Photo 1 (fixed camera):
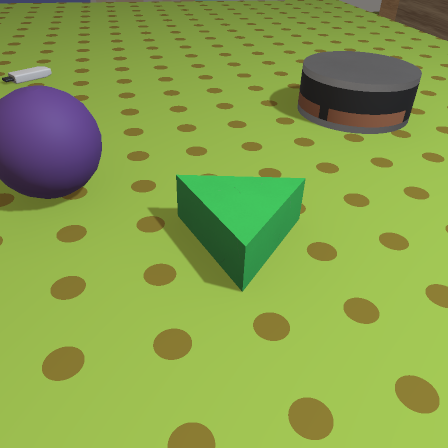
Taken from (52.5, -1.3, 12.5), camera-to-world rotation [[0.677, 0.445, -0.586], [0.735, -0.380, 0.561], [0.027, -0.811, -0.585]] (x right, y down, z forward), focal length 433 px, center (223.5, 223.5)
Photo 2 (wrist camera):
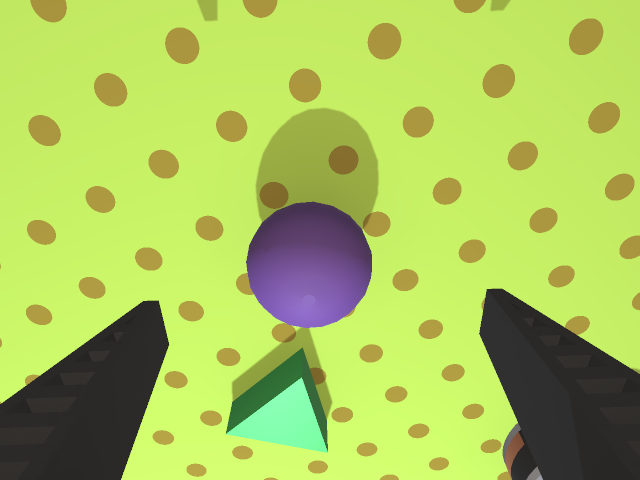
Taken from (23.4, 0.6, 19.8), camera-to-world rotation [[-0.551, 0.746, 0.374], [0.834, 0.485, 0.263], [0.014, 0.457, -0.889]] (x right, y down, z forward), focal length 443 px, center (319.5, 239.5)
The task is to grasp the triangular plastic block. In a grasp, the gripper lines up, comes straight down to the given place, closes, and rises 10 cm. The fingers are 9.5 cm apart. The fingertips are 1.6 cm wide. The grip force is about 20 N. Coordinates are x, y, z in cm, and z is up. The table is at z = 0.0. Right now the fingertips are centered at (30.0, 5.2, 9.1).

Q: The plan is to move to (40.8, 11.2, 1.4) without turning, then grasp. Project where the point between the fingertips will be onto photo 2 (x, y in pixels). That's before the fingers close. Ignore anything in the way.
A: (303, 409)

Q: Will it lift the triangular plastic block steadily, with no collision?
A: Yes
